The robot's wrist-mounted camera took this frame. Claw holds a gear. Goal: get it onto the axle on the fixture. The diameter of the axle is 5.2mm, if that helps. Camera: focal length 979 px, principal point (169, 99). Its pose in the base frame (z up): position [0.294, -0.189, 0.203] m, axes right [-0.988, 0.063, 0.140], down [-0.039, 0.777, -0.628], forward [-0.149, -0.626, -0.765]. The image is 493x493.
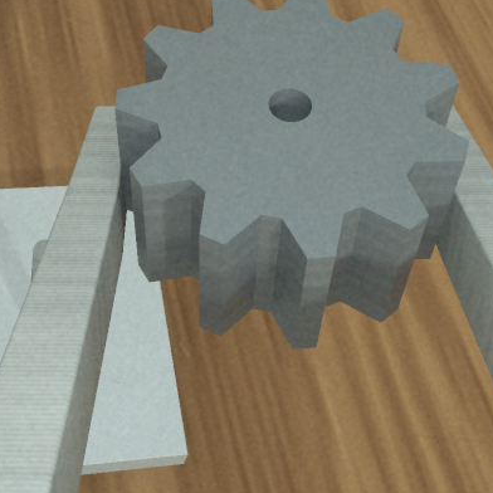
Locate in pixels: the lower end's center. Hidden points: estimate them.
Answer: (278, 206)
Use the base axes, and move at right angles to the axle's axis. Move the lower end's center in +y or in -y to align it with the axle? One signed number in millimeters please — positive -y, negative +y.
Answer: 19
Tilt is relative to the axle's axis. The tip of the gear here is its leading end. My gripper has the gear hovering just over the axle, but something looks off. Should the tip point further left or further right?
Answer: Further left.
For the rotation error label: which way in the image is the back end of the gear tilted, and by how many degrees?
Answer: Left, 9°
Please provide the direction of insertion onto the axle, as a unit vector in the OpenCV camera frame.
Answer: [-0.14, 0.63, 0.77]
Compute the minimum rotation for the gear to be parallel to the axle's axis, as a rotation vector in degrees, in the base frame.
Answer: [-1, -9, 0]
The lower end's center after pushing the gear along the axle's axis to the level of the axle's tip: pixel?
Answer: (221, 343)
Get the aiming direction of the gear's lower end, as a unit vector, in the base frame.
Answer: [-0.16, 0.01, -0.99]
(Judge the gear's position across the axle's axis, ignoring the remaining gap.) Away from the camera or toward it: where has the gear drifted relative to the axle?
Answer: Toward it
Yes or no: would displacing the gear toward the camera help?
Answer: No
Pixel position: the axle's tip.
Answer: (46, 250)
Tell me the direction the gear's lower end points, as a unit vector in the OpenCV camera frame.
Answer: [0.02, 0.64, 0.77]
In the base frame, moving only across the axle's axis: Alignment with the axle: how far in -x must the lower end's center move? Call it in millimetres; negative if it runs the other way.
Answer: -33
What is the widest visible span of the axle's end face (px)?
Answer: 27
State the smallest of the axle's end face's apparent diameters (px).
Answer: 23
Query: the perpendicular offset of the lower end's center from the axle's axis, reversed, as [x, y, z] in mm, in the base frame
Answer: [32.7, -19.1, 0.0]
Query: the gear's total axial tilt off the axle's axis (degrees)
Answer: 9
